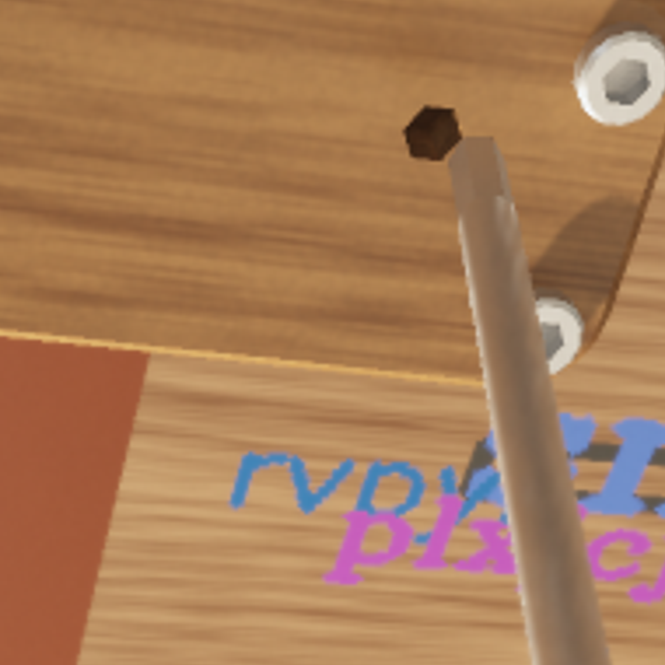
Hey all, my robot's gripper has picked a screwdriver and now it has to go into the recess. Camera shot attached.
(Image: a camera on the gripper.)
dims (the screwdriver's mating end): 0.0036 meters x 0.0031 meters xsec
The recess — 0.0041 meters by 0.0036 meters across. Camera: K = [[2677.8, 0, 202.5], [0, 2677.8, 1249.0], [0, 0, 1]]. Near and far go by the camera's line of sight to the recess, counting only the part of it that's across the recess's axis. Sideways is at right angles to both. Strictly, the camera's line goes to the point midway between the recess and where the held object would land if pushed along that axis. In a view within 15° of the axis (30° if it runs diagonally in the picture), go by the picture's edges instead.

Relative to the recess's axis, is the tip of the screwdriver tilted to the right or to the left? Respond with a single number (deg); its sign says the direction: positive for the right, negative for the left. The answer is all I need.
5
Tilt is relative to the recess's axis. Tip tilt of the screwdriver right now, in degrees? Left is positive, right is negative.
-5°
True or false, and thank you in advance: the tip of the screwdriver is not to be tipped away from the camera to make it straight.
True
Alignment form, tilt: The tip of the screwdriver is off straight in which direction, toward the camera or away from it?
The tip is off straight by 9° away from the camera.
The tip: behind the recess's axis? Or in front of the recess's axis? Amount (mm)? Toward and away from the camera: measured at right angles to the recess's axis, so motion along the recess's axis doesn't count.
0 mm
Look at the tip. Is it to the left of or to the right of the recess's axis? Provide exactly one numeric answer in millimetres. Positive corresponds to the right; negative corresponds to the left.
2
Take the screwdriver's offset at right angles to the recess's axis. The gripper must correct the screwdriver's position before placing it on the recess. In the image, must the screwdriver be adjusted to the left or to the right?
To the left
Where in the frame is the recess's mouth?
(432, 133)
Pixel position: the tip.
(476, 160)
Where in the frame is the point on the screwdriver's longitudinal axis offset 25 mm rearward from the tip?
(508, 332)
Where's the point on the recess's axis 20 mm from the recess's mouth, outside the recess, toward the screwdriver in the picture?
(501, 294)
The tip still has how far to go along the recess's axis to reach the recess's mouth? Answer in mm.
6 mm
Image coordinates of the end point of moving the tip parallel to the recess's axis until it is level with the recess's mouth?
(456, 115)
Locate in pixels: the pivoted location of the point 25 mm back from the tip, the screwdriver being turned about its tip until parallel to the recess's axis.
(570, 373)
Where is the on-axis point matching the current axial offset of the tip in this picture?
(452, 178)
